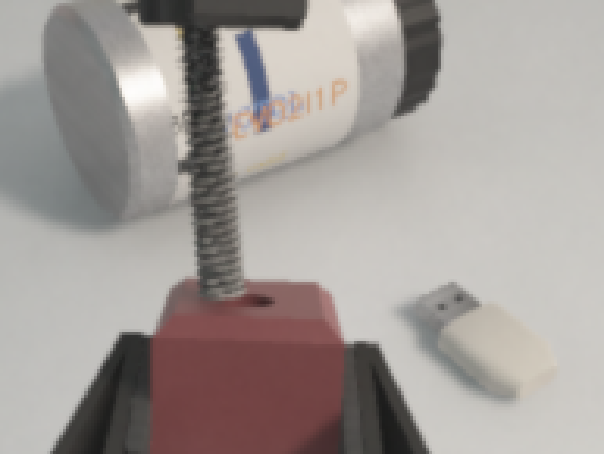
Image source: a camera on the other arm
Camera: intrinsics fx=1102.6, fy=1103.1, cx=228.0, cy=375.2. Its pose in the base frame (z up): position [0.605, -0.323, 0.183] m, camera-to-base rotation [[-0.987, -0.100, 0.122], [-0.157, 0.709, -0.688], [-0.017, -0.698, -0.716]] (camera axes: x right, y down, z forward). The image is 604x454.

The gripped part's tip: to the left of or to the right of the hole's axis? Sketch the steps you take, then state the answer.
Tip at (222, 294), hole at (246, 300)
Gap along the axis ≈ 0.7 mm
Pushed straight in, it lands at (222, 300)
Its miss has a component of 24.0 px left
Scale that way ≈ 8.33 px/mm
Offset = 24.0 / 8.33 = 2.9 mm
Answer: Left
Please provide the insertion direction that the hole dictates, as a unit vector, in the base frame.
[-0.03, 0.48, -0.88]
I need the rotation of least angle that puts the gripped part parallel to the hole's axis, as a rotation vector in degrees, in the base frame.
[0, -6, -3]
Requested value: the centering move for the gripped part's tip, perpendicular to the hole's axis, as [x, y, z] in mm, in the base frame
[-2.8, -0.9, -0.4]
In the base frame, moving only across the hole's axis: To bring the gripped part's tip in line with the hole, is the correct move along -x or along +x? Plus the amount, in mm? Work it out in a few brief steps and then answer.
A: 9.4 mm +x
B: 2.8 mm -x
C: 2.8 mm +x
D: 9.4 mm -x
Move right ≈ 2.9 mm, along [-0.99, -0.13, -0.04]
Move to the far side ≈ 0.6 mm, along [0.13, -0.87, -0.48]
x: 2.9 × -0.99 + 0.6 × 0.13 = -2.8 mm
Answer: B
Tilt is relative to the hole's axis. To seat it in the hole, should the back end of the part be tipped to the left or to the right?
right
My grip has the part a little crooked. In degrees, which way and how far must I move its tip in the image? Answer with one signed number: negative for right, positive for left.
7°
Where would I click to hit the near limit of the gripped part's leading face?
(221, 300)
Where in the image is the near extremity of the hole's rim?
(246, 307)
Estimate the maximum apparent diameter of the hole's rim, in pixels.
58 px
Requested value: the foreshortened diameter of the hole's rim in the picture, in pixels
13 px
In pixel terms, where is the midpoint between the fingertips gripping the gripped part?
(213, 27)
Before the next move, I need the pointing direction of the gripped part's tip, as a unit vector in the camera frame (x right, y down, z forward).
[0.09, 0.96, 0.28]
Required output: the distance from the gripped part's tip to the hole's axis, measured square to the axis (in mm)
2.9 mm
